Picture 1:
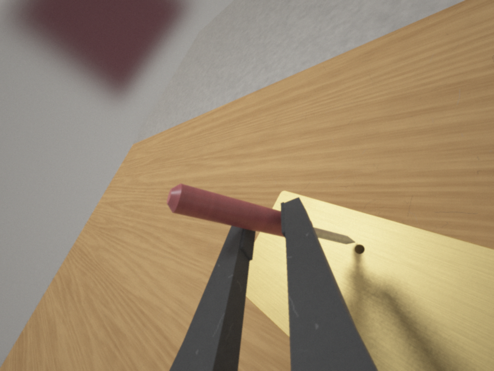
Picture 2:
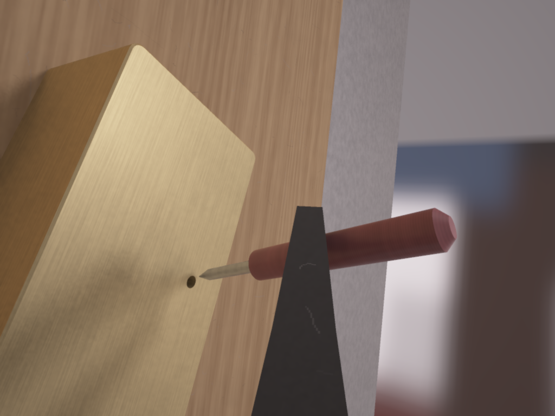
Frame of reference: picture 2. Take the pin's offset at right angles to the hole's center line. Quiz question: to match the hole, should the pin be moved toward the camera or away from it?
Toward it
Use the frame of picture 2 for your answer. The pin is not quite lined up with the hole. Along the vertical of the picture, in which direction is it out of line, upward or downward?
Upward
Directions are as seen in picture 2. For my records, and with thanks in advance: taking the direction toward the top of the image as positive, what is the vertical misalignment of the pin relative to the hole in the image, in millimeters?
+2.2 mm
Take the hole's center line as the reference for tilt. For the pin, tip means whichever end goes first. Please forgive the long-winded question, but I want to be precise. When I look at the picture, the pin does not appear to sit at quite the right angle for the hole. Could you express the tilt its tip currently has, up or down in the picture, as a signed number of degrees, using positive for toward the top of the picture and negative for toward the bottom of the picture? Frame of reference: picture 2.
-14°
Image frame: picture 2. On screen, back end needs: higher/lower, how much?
Lower, 14°
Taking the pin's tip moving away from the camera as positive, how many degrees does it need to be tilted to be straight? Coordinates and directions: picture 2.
-15°
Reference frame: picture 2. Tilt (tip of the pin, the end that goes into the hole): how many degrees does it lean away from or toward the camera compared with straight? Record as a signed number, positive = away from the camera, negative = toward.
15°
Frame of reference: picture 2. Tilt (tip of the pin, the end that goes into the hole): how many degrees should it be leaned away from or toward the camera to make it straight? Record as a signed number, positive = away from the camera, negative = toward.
-15°
